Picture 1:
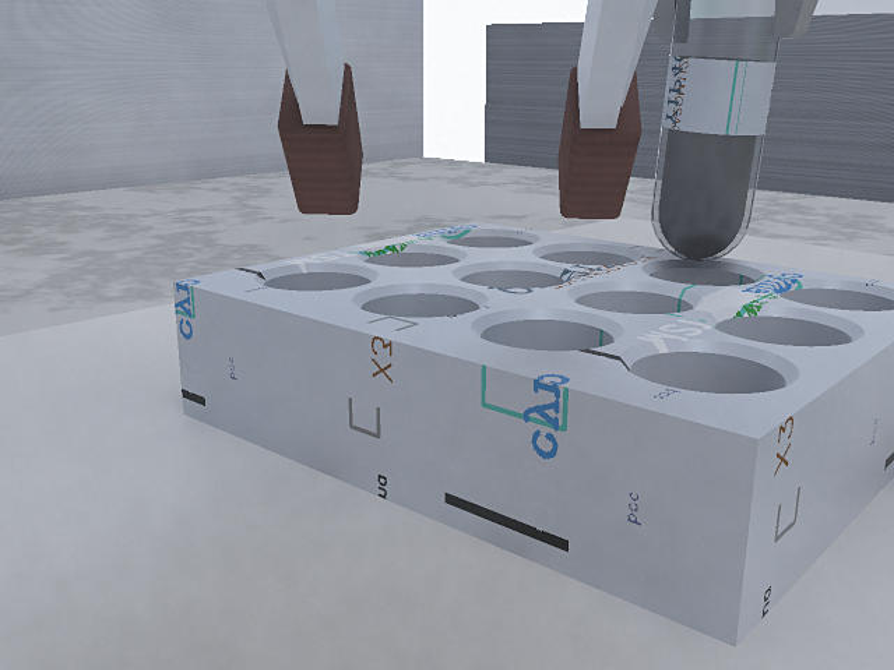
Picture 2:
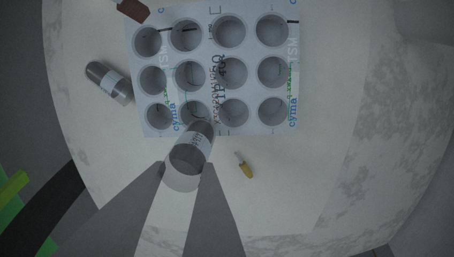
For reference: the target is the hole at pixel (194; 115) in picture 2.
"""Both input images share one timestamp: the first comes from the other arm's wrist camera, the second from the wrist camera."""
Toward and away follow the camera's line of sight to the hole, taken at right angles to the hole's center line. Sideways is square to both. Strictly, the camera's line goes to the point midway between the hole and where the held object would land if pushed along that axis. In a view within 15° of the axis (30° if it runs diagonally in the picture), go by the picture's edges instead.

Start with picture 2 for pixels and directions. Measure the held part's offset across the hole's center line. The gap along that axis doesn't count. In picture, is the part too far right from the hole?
Yes

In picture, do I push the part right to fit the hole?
No

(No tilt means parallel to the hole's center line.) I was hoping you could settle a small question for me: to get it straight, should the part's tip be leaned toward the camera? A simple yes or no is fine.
No

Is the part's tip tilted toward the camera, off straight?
Yes.

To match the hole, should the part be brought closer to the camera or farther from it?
Closer

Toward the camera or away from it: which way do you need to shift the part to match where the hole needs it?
Toward

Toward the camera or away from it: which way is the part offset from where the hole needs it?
Away

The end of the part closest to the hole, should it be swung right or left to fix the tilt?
It should be swung left.
